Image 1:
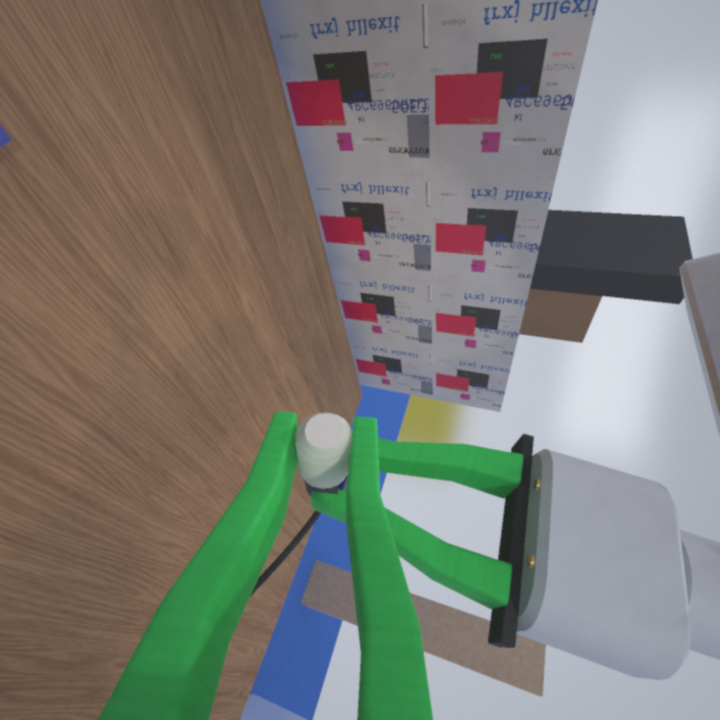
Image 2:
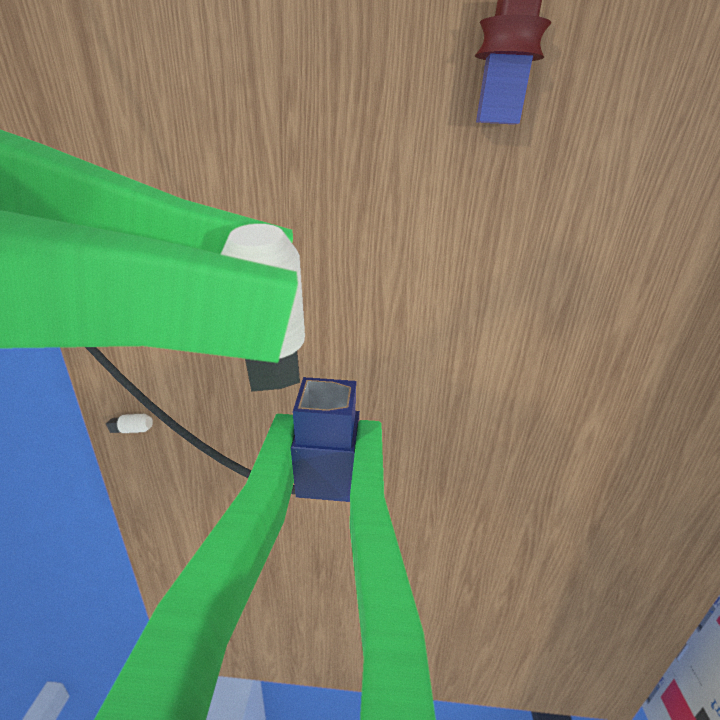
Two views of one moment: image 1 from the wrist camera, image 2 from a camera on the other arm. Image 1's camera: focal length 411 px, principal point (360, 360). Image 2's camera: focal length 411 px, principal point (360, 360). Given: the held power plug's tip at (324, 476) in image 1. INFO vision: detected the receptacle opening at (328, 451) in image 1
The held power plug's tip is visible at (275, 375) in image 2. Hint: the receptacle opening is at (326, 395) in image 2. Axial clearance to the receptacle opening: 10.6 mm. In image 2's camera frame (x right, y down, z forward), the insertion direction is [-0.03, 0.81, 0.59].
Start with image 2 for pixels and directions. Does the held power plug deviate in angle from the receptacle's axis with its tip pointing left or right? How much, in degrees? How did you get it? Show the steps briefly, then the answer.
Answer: Tip at (275, 375)
30 mm back along its center line: (264, 291)
If it were straight, that would be at (265, 287)
The difference has a component of 0.9 px left
At about 3.82 px/mm, that's 0.9 / 3.82 = 0.2 mm
Its rear end leans asin(0.2 / 30) = 0° that way
Final answer: 0°
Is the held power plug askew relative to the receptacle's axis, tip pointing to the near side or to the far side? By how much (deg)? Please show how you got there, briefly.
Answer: If it were straight, the held power plug would be seen about 52° from end-on
It's seen about 48° from end-on
Its rear end leans 52 - 48 = 4° to the near side, so its tip points to the far side
Final answer: 4° to the far side
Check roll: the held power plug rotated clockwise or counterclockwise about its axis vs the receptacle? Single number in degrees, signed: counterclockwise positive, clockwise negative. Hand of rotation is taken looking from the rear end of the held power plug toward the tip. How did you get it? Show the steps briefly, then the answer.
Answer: Across its tip, its midline runs from (252, 377) to (299, 373)
Matched to the receptacle, that would run from (253, 373) to (298, 377)
So it's rolled about 14° counterclockwise
Final answer: 14
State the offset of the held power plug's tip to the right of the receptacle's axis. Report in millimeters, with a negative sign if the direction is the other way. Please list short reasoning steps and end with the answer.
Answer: Tip at (275, 375), receptacle at (326, 395)
Gap along the axis ≈ 10.6 mm
Pushed straight in, it lands at (278, 400)
Its miss has a component of 47.4 px left
Scale that way ≈ 3.05 px/mm
Offset = 47.4 / 3.05 = 15.5 mm
Final answer: -15.5
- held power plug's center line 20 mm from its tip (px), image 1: (324, 458)
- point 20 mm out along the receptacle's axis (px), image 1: (325, 433)
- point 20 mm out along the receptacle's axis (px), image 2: (324, 345)
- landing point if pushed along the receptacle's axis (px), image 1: (325, 484)
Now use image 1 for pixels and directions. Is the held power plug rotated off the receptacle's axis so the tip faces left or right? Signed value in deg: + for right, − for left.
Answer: -4
